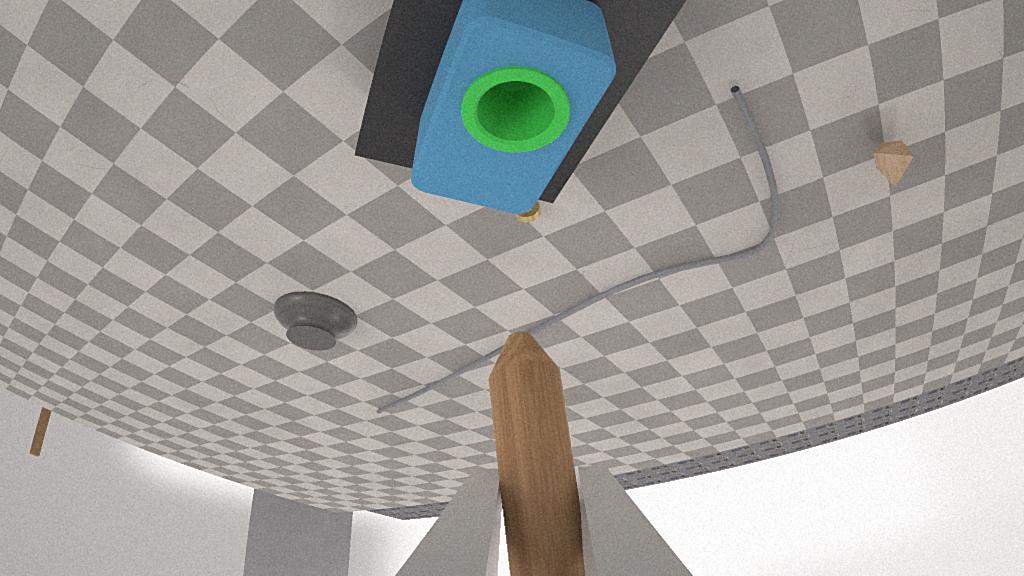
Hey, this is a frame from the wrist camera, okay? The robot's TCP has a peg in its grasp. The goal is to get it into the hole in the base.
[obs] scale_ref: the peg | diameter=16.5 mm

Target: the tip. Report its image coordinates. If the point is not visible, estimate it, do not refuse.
[519, 336]
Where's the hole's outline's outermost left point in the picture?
[476, 114]
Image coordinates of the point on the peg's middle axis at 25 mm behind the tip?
[532, 439]
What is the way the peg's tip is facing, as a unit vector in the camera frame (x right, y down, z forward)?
[-0.11, -0.88, 0.47]
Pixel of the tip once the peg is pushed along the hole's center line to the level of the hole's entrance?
[517, 181]
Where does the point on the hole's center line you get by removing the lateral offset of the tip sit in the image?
[517, 275]
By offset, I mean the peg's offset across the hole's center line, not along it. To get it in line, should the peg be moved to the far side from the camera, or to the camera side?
To the camera side, 25.0 mm.
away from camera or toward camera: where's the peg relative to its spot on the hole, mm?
away from camera, 25.0 mm
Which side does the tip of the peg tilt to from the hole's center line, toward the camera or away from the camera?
Toward
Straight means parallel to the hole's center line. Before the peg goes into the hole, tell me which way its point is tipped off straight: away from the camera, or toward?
Toward
